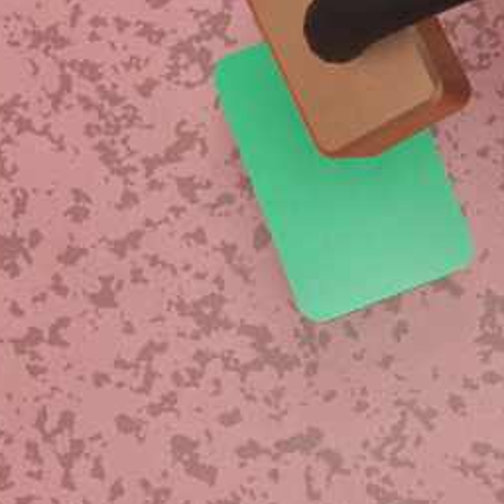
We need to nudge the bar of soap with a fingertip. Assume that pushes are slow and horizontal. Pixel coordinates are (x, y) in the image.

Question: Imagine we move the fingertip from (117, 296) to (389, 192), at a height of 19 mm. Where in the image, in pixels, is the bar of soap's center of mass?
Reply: (343, 167)

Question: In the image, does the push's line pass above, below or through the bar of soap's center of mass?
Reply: Below it

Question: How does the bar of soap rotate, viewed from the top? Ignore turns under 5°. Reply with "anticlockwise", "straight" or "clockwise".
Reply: anticlockwise
